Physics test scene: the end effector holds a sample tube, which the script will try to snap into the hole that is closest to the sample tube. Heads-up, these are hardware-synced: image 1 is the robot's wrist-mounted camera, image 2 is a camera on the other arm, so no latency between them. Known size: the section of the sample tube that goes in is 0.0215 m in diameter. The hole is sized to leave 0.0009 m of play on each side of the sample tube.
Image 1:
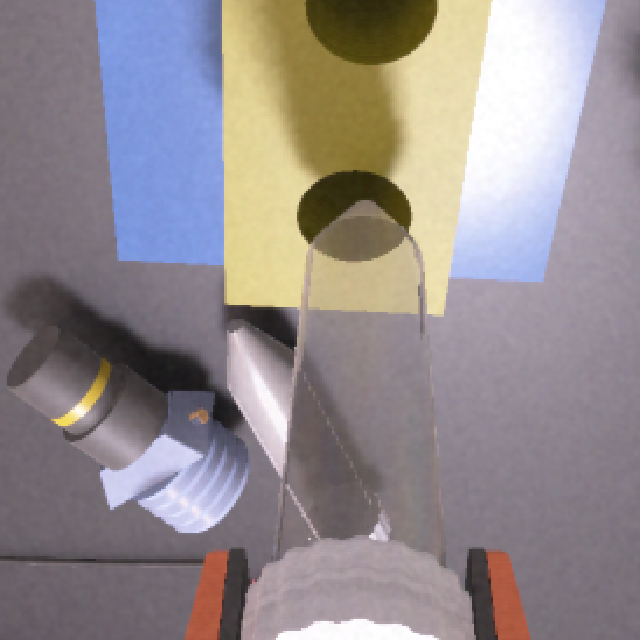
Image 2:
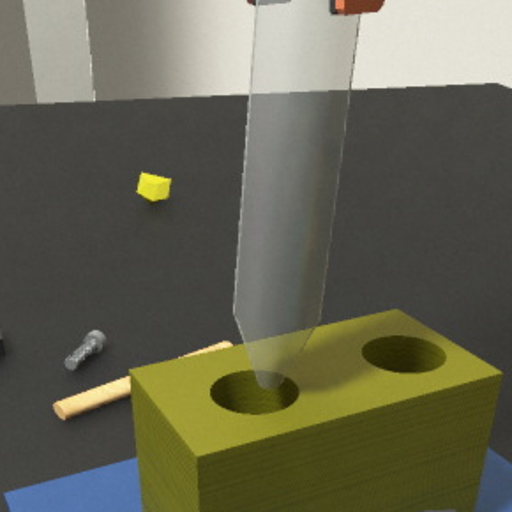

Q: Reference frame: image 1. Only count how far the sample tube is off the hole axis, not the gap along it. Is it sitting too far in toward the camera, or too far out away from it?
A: Too far in toward the camera
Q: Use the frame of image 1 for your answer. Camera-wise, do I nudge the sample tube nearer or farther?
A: farther
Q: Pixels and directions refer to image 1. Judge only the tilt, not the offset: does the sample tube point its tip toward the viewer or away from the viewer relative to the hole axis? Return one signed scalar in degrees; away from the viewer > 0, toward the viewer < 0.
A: 6
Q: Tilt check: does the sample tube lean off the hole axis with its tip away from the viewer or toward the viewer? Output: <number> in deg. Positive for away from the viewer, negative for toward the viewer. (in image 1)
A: 6
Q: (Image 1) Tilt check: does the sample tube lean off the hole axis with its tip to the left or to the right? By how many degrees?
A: right, 1°
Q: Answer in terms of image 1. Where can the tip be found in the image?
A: (365, 211)
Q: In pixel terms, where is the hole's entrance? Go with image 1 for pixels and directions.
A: (354, 217)
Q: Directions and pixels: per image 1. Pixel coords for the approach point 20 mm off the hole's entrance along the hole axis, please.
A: (353, 283)
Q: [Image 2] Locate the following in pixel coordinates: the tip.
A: (269, 384)
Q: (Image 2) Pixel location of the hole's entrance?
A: (254, 391)
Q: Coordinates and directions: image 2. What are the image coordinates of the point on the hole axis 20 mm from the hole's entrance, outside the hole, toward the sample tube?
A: (254, 320)
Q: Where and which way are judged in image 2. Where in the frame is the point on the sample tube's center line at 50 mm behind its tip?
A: (289, 185)
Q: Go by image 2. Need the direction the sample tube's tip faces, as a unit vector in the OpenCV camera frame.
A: [-0.06, 0.87, 0.49]
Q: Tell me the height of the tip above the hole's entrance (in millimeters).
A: 2.1 mm
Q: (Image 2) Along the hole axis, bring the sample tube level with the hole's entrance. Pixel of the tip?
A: (269, 391)
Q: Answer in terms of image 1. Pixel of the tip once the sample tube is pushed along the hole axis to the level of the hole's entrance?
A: (365, 205)
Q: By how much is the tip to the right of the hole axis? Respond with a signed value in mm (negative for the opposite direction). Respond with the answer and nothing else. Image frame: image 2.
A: 3.8
